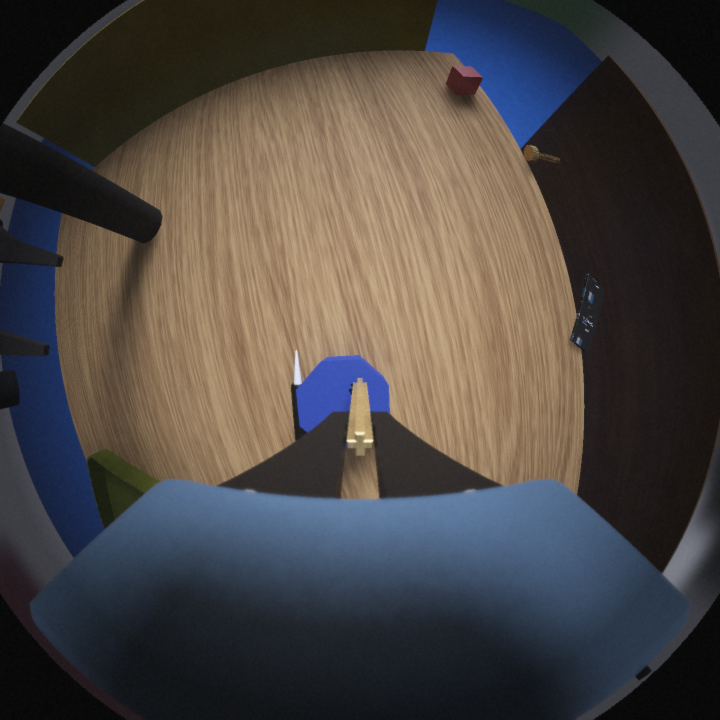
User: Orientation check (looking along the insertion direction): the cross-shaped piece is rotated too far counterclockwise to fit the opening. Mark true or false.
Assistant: False
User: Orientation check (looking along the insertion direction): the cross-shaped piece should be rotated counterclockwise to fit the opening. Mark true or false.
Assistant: True
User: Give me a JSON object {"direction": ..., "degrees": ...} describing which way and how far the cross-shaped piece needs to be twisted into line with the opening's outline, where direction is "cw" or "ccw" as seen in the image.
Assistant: {"direction": "ccw", "degrees": 26}
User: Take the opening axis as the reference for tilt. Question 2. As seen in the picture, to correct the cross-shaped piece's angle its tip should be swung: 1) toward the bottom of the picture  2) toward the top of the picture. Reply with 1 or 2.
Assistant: 1
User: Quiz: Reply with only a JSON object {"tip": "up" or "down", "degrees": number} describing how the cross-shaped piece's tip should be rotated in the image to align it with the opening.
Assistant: {"tip": "down", "degrees": 3}
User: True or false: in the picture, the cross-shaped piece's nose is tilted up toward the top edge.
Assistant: True
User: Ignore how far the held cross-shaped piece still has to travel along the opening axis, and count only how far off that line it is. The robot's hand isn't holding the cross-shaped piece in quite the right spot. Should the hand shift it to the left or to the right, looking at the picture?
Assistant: It should shift it to the left.
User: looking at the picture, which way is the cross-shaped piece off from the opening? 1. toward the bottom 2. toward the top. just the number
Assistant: 2
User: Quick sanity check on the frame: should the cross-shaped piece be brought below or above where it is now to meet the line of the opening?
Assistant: Below
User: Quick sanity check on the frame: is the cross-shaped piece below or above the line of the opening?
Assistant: Above
